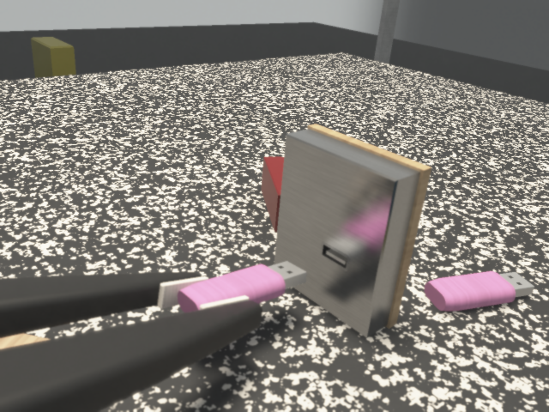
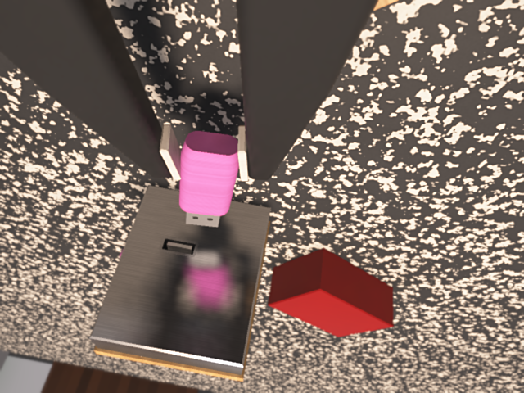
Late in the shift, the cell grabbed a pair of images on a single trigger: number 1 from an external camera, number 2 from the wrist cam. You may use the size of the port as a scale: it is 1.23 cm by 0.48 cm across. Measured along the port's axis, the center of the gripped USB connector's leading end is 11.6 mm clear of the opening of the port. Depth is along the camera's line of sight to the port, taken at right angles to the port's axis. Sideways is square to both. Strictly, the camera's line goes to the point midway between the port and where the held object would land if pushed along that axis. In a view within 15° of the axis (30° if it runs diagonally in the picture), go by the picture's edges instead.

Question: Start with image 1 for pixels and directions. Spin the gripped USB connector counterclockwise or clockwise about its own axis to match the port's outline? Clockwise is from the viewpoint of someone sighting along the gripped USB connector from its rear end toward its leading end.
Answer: Clockwise
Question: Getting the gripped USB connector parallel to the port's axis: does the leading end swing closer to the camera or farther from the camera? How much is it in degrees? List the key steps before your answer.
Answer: Leading end at (296, 271)
30 mm back along its center line: (230, 292)
If it were straight, that would be at (235, 298)
The difference has a component of 2.0 px farther from the camera
At about 1.5 px/mm, that's 2.0 / 1.5 = 1.3 mm
Its rear end leans asin(1.3 / 30) = 2° that way, so its leading end points closer to the camera
Answer: Farther, 2°
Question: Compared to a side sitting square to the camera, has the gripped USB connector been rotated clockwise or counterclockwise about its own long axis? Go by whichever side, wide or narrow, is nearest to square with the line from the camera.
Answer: Clockwise
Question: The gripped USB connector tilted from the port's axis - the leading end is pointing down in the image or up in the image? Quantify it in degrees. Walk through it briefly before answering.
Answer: Leading end at (296, 271)
30 mm back along its center line: (230, 292)
If it were straight, that would be at (235, 298)
The difference has a component of 7.6 px up in the image
At about 2.88 px/mm, that's 7.6 / 2.88 = 2.6 mm
Its rear end leans asin(2.6 / 30) = 5° that way, so its leading end points down in the image
Answer: Down, 5°
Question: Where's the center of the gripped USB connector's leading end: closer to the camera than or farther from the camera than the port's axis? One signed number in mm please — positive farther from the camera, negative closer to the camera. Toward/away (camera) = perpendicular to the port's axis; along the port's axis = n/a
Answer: 10.4
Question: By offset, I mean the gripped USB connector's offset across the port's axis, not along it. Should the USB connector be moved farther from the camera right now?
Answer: No
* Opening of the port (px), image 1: (334, 256)
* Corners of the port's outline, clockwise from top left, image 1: (323, 244), (347, 258), (345, 268), (322, 254)
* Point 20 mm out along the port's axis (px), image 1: (297, 272)
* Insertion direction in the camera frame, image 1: [0.75, -0.24, 0.62]
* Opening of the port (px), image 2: (178, 246)
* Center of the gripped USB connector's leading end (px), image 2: (202, 220)
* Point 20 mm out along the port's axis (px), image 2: (175, 220)
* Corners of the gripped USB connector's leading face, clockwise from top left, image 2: (187, 213), (218, 216), (217, 227), (185, 224)
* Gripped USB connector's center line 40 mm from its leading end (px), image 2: (210, 157)
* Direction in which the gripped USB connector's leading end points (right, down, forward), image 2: [-0.18, 0.51, 0.84]
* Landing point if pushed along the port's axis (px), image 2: (203, 235)
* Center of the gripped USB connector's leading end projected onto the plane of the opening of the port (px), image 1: (317, 262)
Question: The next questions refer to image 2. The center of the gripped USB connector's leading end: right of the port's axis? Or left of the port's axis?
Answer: Right
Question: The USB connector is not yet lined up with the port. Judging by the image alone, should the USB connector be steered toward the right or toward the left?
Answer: Toward the left
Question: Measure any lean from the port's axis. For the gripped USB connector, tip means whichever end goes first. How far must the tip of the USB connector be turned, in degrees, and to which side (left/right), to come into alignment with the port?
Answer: 4 degrees, right
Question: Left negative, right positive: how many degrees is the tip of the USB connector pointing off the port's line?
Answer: -4°
